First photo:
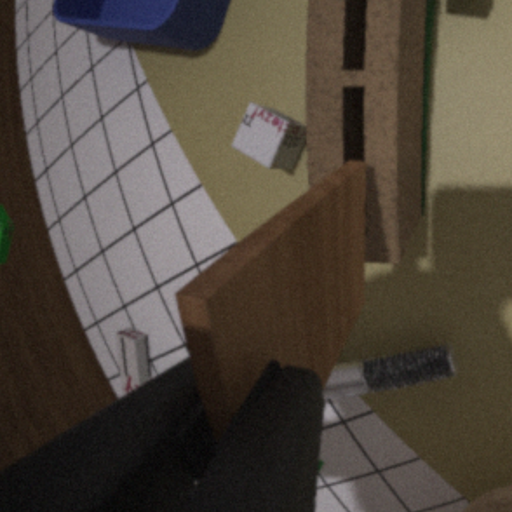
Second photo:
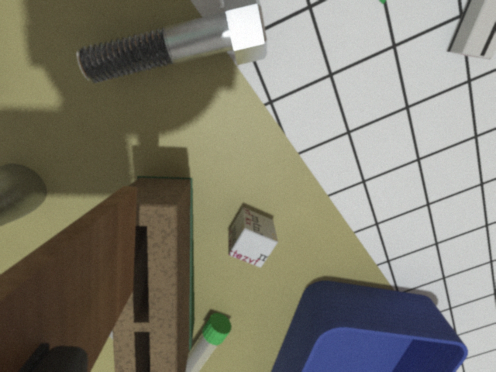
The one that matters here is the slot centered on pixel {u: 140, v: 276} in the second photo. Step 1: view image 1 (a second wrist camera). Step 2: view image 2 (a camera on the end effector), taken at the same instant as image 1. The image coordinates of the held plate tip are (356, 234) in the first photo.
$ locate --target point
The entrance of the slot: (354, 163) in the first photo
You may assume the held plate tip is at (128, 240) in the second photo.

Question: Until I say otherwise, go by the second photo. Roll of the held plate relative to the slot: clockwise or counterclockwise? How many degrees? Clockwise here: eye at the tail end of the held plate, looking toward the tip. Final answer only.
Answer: 4° clockwise
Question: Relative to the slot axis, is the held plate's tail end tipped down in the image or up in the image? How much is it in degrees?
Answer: 0°
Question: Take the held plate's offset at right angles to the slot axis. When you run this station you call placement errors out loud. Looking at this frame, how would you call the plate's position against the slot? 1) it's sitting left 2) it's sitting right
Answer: 1
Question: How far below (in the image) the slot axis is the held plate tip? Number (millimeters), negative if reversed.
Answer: -19.7
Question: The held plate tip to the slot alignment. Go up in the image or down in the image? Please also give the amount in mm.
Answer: 19.7 mm down
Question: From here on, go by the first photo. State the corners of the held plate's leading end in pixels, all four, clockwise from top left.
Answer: (349, 160), (366, 161), (365, 301), (350, 299)
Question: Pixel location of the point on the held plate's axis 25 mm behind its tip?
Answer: (330, 270)
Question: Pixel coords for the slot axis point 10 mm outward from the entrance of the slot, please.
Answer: (344, 171)
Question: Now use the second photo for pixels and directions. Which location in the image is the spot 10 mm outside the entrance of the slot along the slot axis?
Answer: (133, 288)
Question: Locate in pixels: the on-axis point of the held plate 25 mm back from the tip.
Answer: (105, 270)
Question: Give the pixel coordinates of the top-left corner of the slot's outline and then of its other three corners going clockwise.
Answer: (130, 225), (147, 225), (149, 322), (133, 322)
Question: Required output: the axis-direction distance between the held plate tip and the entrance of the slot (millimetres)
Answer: 7.5
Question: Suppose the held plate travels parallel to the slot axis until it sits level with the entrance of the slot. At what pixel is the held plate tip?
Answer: (133, 233)
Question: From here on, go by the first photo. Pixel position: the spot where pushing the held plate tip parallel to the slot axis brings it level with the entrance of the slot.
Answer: (363, 226)
